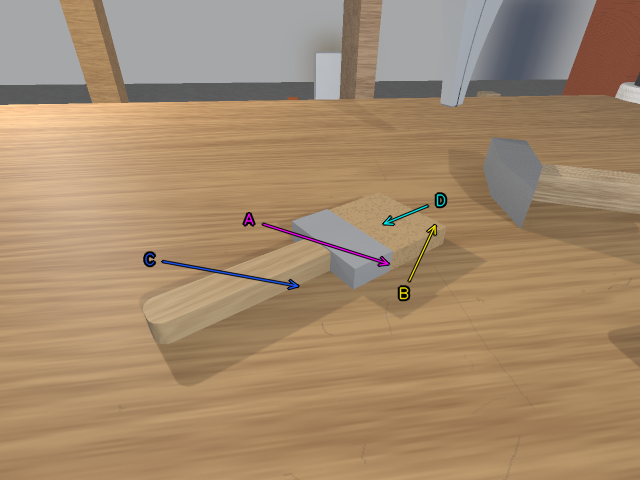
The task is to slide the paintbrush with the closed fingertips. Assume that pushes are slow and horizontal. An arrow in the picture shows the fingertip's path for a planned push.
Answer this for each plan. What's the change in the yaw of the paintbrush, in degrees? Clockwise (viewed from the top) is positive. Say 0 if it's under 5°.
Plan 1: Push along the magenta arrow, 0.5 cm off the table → 24
